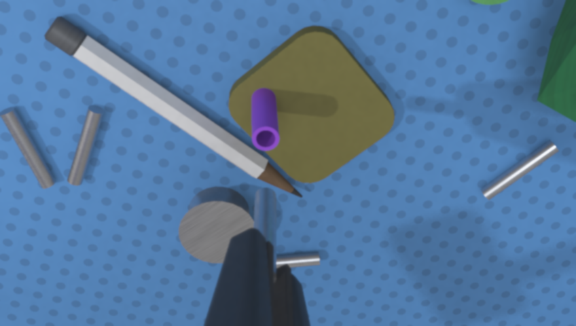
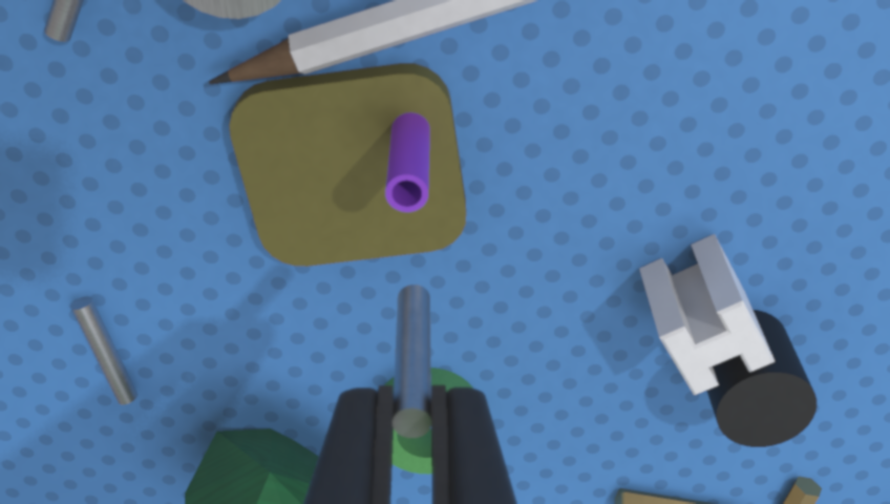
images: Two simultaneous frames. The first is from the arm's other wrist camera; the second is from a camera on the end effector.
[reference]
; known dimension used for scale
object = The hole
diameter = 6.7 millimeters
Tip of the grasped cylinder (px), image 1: (265, 196)
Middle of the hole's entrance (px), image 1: (265, 138)
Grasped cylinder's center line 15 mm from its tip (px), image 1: (265, 227)
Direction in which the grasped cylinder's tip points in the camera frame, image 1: [-0.02, -0.52, 0.85]
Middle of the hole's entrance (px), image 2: (406, 193)
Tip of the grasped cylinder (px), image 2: (413, 298)
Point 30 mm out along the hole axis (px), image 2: (402, 269)
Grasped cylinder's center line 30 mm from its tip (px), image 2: (412, 401)
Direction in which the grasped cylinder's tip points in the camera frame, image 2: [-0.02, -0.52, 0.85]
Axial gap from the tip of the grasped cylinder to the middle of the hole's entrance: 38.8 mm
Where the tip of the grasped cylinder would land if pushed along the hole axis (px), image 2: (418, 195)
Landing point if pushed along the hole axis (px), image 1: (262, 132)
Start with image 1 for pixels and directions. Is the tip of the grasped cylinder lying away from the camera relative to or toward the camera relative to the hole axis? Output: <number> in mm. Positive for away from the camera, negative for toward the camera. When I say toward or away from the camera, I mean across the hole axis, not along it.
-2.4
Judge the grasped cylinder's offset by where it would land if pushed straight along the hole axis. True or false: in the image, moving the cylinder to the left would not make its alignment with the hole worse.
False
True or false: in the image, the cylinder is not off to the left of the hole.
False
